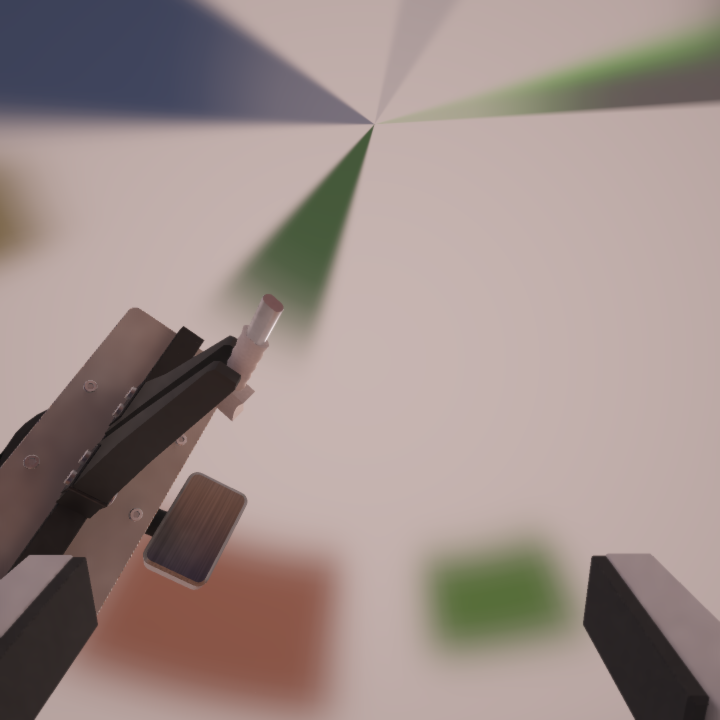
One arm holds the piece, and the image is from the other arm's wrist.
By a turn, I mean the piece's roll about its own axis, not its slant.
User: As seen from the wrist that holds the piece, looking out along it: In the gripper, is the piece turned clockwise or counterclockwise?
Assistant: counterclockwise
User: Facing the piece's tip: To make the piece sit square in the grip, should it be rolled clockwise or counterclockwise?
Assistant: counterclockwise
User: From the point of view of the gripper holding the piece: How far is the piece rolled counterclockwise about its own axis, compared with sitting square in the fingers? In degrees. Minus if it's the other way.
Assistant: 16
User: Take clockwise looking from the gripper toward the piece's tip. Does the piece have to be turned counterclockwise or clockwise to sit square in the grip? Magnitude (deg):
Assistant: 16° clockwise
